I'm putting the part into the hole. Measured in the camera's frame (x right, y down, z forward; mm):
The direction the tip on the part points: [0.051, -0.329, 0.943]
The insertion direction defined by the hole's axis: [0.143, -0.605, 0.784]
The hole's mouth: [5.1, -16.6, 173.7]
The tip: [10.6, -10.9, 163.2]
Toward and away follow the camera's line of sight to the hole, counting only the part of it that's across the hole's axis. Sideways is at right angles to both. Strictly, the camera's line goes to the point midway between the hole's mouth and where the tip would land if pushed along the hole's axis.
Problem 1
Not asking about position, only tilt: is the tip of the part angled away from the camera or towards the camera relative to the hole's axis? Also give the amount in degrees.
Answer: away, 19°
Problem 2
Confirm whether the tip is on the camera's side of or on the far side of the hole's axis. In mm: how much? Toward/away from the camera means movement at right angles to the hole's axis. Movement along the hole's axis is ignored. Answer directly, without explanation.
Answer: camera's side, 2.9 mm
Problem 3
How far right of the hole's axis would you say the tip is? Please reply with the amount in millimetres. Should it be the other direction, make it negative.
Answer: 6.8
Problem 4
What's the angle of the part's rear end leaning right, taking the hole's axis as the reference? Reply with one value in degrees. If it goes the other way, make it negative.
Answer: 2
